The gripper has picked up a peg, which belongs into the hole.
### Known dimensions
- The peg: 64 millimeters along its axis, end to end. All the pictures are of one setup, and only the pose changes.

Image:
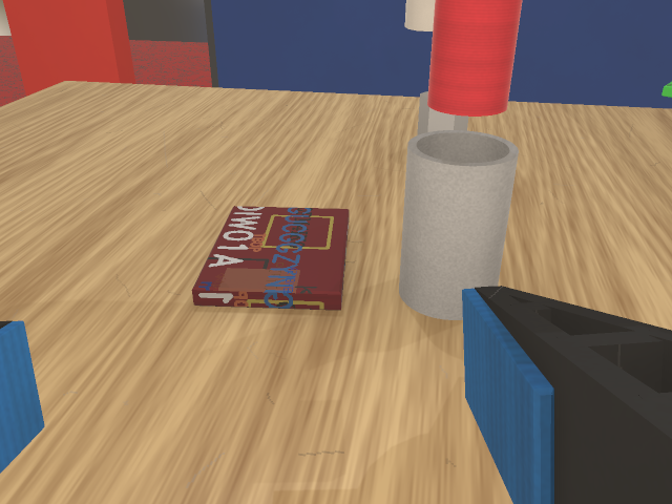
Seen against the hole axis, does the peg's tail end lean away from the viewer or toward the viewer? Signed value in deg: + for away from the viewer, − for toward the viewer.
0

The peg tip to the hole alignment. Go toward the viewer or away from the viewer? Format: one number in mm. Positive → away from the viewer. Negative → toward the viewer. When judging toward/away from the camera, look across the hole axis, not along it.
0.0

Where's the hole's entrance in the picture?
(462, 146)

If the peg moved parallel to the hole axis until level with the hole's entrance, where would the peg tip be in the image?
(462, 146)

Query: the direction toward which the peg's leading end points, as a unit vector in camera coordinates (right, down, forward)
[0.00, 0.88, 0.48]

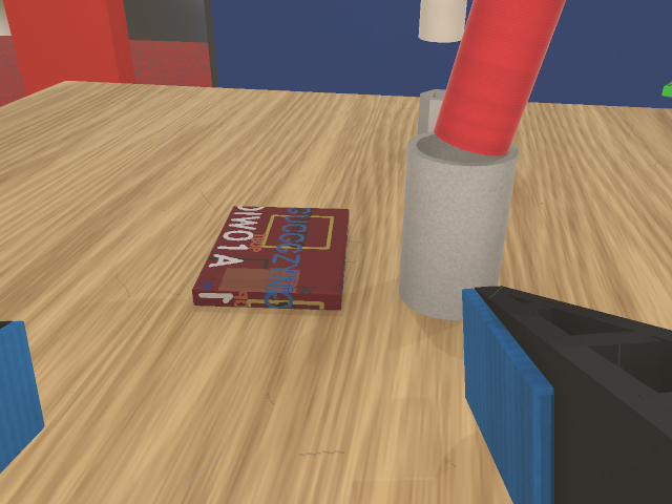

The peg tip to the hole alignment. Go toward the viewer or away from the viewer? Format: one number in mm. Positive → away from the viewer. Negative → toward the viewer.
1.0

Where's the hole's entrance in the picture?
(462, 146)

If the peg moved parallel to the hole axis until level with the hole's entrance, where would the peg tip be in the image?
(470, 148)

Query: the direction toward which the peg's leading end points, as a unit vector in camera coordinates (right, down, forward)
[-0.21, 0.85, 0.49]

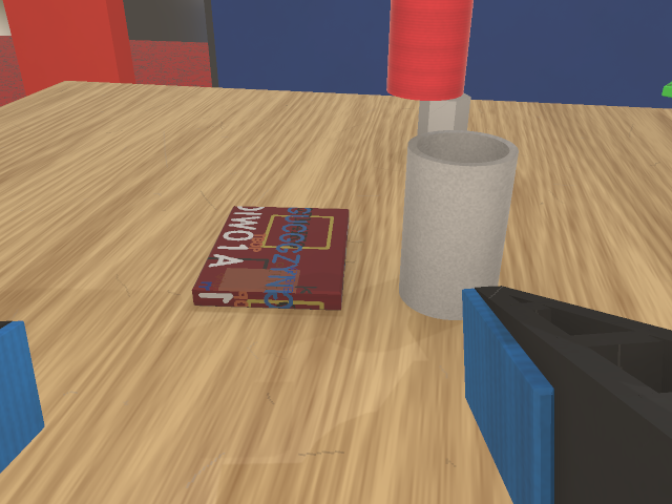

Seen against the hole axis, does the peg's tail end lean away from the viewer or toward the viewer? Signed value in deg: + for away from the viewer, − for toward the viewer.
0

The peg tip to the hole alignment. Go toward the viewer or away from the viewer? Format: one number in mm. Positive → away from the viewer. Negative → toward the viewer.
-4.2

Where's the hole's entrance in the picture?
(462, 146)

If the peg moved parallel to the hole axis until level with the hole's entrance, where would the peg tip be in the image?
(421, 138)

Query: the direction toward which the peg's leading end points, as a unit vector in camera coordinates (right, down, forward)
[-0.01, 0.88, 0.48]

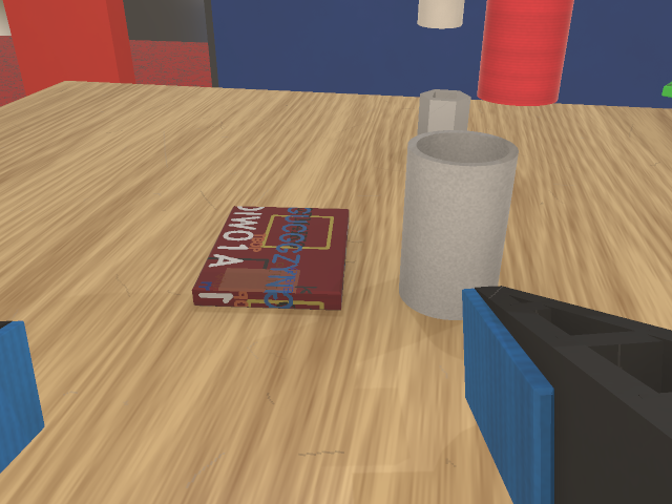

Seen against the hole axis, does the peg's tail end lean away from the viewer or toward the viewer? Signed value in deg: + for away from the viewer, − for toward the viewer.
2

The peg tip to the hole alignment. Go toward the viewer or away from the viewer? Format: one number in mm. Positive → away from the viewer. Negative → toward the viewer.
-5.4

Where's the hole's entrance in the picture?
(462, 146)

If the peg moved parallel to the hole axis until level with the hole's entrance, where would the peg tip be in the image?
(509, 143)

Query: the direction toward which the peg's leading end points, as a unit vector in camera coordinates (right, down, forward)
[0.00, 0.89, 0.45]

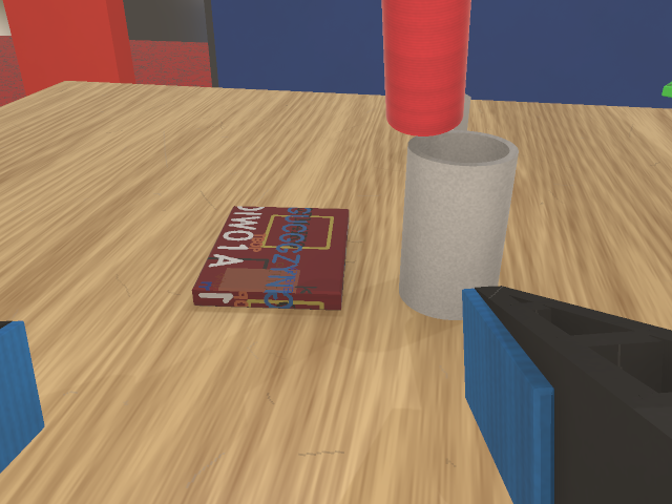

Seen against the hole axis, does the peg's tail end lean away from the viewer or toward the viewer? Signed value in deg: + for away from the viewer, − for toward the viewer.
-17

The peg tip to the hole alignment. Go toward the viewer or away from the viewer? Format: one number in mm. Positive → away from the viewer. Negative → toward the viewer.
-0.8

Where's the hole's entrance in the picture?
(462, 146)

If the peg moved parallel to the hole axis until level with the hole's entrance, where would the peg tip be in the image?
(422, 143)

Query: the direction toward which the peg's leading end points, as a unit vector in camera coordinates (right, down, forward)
[0.09, 0.70, 0.71]

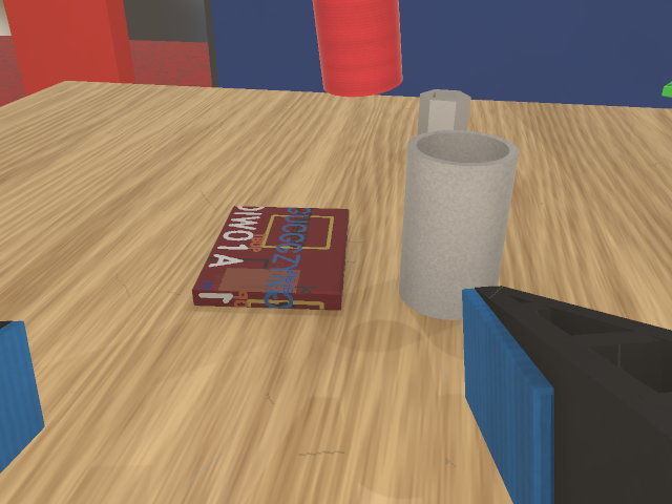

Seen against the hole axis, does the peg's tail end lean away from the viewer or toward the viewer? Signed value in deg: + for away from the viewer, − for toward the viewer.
-6

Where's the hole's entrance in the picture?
(462, 146)

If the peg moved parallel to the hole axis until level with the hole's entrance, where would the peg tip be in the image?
(361, 145)

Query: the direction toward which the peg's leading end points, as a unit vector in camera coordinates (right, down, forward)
[0.11, 0.82, 0.56]

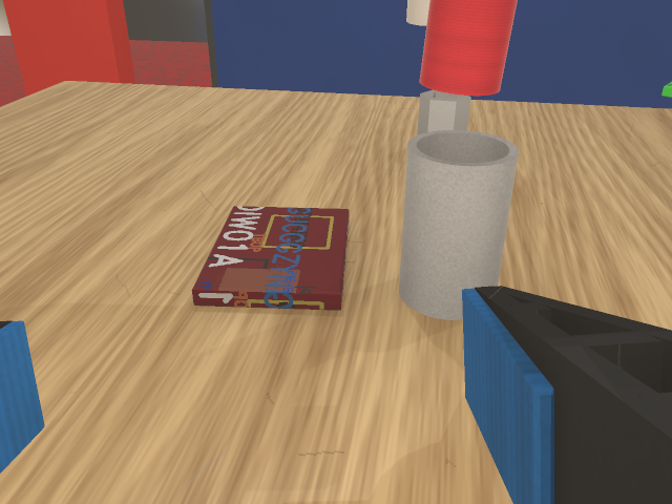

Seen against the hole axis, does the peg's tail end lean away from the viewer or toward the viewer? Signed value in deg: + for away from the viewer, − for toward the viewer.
1

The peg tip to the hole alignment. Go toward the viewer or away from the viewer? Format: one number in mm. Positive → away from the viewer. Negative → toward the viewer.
0.6

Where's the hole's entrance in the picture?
(462, 146)

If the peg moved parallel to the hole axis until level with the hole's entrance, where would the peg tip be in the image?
(453, 146)

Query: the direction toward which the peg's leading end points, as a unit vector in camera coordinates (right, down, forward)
[-0.06, 0.87, 0.48]

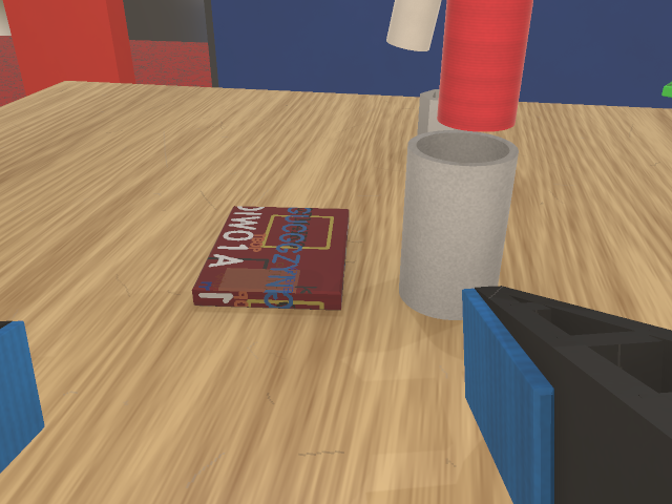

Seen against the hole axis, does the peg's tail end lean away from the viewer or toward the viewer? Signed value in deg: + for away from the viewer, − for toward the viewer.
0

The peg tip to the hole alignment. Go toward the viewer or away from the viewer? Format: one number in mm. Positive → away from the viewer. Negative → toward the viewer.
-2.1

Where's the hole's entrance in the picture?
(462, 146)

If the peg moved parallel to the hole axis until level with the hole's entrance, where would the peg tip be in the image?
(472, 144)

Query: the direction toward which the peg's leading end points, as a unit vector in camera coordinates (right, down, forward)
[0.00, 0.88, 0.48]
